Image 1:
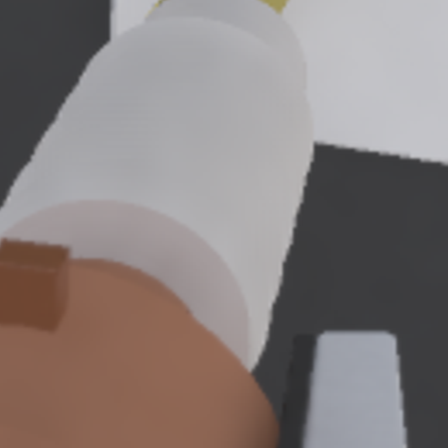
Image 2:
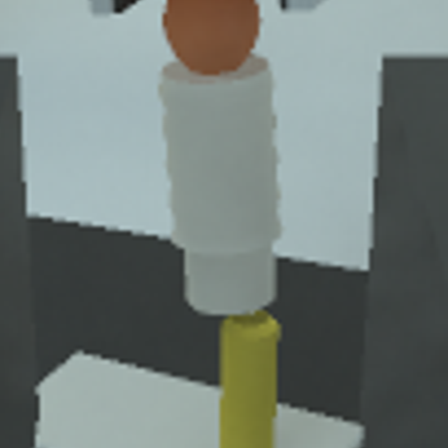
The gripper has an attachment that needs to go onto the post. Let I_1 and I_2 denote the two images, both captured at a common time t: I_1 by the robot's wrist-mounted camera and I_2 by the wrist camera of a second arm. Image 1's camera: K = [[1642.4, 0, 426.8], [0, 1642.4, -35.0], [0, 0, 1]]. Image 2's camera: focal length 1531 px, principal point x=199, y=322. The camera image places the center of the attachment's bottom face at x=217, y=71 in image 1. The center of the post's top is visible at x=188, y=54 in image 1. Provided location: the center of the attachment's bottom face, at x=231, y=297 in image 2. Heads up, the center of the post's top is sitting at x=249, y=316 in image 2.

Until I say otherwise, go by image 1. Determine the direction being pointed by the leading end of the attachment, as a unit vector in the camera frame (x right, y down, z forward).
[0.04, -0.32, 0.94]

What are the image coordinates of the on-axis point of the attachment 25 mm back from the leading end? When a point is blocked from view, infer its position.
x=164, y=197

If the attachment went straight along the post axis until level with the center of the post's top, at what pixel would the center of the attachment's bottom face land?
x=226, y=57

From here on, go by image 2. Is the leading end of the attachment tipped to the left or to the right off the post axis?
right

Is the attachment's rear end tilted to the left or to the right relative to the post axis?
left

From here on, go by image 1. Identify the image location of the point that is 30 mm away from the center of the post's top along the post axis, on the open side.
x=83, y=200

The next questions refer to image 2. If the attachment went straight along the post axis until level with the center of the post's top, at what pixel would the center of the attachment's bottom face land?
x=231, y=313

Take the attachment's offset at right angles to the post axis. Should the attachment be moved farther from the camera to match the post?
No

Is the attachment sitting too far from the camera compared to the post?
Yes

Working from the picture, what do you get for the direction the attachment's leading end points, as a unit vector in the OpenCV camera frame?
[0.08, 0.90, 0.43]

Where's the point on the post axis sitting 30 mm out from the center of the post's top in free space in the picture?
x=252, y=165

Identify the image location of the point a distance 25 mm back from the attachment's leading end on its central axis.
x=222, y=169

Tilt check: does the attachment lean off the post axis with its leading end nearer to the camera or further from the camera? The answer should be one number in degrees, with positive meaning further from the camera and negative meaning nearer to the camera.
-2
